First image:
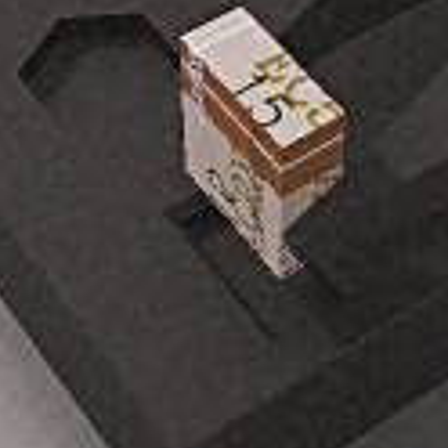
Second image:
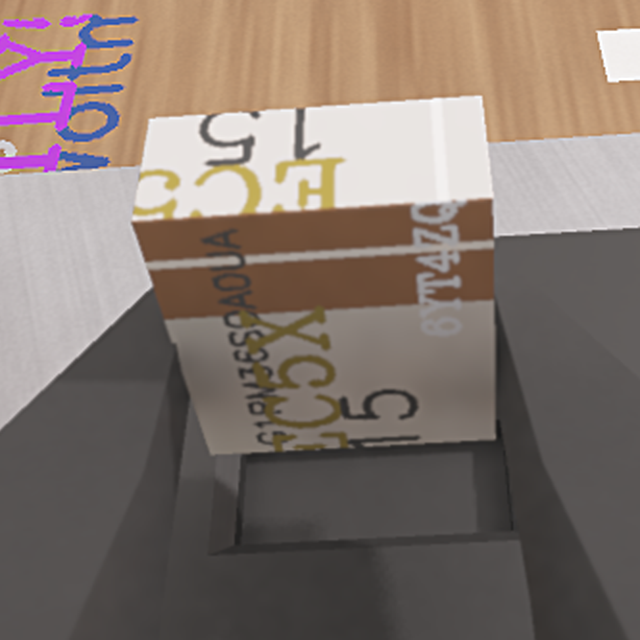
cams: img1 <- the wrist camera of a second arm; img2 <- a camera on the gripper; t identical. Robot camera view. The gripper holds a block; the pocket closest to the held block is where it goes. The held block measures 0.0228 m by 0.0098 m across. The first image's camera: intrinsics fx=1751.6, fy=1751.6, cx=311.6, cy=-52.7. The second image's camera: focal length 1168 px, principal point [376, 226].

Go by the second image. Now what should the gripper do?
It's lined up and straight, so slide it straight in.

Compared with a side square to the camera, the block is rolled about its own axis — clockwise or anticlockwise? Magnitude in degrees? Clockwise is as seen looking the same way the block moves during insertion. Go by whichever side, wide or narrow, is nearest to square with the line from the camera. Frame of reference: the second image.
clockwise, 8 degrees

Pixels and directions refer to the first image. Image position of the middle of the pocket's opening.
[260, 251]

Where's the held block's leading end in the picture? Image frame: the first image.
[261, 207]

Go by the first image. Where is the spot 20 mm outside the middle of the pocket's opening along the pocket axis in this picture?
[260, 162]

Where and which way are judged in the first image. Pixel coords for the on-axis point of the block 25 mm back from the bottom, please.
[260, 87]

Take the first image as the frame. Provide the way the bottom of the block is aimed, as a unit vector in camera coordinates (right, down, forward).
[-0.02, 0.72, 0.70]

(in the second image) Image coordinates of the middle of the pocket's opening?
[370, 469]

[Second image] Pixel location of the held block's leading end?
[352, 396]

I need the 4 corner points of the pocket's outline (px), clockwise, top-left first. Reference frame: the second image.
[239, 422], [502, 408], [513, 520], [230, 535]

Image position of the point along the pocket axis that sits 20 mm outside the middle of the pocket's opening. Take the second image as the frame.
[349, 333]

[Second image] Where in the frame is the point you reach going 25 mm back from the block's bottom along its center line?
[317, 184]

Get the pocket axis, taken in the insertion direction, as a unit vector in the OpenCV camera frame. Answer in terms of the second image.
[0.08, 0.68, 0.73]

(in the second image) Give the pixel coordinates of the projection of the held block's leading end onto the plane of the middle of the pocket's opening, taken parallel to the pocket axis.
[363, 466]

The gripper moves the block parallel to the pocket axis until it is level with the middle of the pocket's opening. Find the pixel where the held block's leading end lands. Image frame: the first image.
[261, 255]

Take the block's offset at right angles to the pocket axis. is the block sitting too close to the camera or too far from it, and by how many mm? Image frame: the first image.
too close to the camera, 0.7 mm

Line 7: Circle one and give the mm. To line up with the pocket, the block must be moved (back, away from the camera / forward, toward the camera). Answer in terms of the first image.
Back, away from the camera, 0.7 mm
